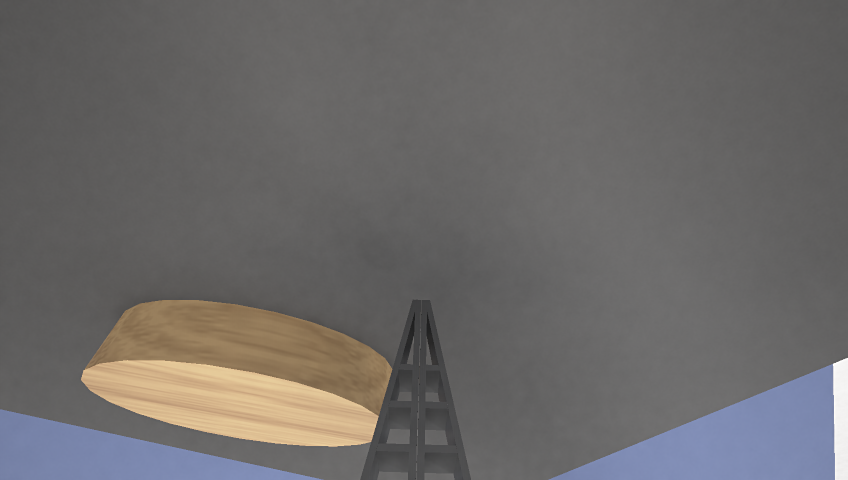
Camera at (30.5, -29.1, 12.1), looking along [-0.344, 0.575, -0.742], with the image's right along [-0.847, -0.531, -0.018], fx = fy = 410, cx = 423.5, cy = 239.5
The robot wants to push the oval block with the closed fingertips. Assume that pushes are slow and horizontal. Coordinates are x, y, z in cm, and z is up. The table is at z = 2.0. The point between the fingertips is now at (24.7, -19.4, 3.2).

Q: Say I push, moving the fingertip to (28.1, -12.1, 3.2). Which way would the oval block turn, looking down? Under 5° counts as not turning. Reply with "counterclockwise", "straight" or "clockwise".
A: straight

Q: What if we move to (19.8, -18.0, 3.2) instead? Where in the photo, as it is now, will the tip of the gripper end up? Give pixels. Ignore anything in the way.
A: (506, 370)

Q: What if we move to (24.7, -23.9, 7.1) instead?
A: (530, 345)
